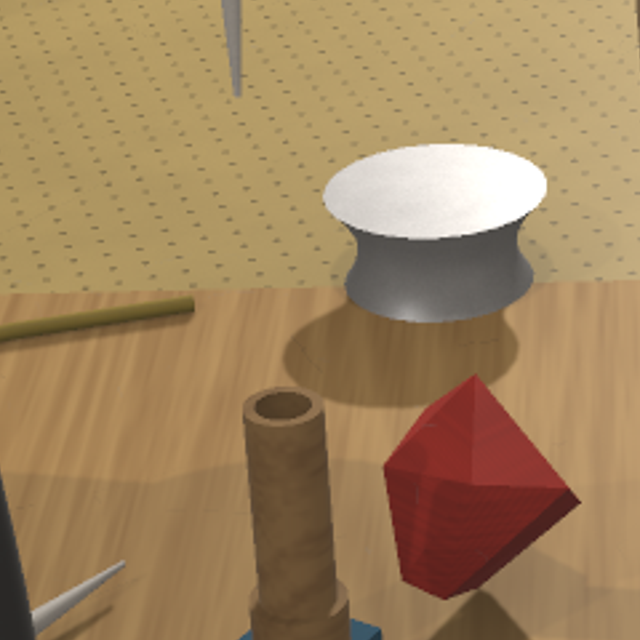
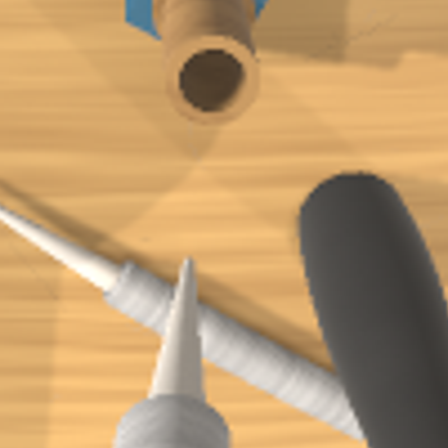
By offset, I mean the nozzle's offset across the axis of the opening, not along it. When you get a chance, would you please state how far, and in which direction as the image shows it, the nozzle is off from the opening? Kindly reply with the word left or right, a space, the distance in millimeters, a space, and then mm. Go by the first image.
left 3.5 mm
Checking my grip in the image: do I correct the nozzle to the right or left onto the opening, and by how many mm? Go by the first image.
Right, 3.5 mm
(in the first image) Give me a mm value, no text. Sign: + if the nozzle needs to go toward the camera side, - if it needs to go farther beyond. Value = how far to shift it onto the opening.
5.6
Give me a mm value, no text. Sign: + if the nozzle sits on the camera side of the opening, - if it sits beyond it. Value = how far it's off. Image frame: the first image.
-5.6
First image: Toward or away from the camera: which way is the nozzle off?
Away from the camera
